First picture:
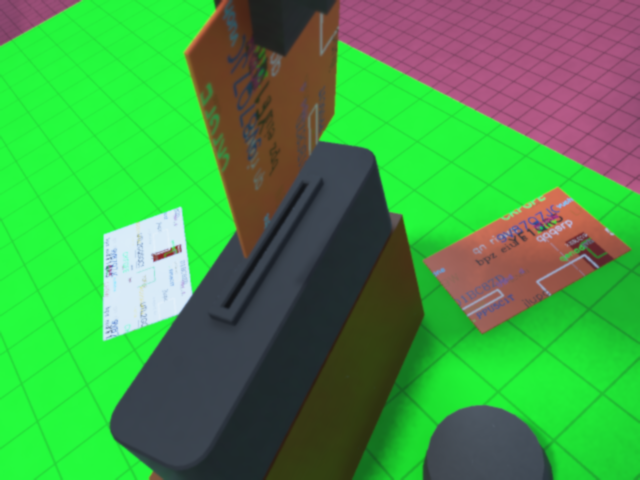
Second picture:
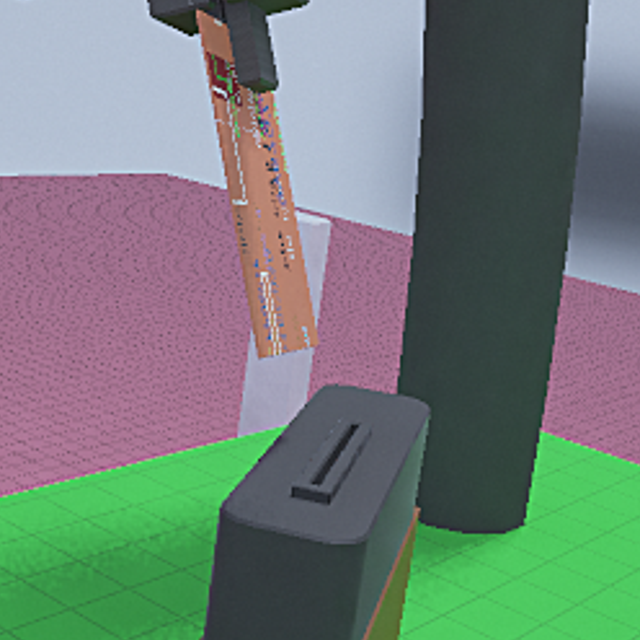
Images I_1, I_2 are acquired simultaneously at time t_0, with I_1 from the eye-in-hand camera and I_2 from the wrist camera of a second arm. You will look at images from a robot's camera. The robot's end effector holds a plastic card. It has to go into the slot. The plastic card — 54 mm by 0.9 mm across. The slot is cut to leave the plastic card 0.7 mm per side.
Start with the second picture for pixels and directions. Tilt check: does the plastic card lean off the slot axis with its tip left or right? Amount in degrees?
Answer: Right, 18.4 degrees

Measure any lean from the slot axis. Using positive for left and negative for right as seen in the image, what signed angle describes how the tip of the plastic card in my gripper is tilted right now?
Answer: -18.4°

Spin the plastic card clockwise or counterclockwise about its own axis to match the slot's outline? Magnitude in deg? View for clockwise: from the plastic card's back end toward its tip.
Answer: Counterclockwise, 2.7 degrees

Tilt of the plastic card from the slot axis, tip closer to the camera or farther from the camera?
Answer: Closer

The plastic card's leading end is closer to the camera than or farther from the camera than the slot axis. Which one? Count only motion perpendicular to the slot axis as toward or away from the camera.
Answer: Closer

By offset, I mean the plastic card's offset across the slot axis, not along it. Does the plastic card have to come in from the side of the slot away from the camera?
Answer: No

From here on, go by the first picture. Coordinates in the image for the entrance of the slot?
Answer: (268, 240)

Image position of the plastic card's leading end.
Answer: (291, 182)

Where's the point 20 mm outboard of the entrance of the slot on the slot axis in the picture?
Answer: (248, 199)

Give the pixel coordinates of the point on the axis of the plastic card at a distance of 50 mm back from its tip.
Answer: (283, 74)

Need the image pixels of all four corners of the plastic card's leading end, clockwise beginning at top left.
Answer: (330, 116), (332, 117), (249, 254), (246, 253)

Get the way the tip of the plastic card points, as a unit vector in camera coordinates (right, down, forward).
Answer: [0.00, 0.39, 0.92]

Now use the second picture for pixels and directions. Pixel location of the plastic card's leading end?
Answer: (291, 351)

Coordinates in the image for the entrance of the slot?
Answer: (337, 450)

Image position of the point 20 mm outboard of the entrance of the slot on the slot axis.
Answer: (347, 379)

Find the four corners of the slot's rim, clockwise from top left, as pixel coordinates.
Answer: (352, 421), (359, 423), (319, 484), (310, 482)

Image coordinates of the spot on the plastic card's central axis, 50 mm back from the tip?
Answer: (257, 163)

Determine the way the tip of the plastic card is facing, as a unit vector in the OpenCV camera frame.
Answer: [0.18, 0.98, -0.02]

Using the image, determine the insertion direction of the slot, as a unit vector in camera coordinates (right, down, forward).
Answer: [-0.13, 0.97, 0.23]

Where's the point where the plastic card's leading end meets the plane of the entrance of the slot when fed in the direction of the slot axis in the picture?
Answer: (278, 444)

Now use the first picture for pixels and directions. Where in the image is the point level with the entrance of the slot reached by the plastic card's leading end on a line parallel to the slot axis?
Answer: (314, 238)

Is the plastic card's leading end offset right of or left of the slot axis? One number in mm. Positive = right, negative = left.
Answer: 14.1

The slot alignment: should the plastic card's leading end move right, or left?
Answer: Left
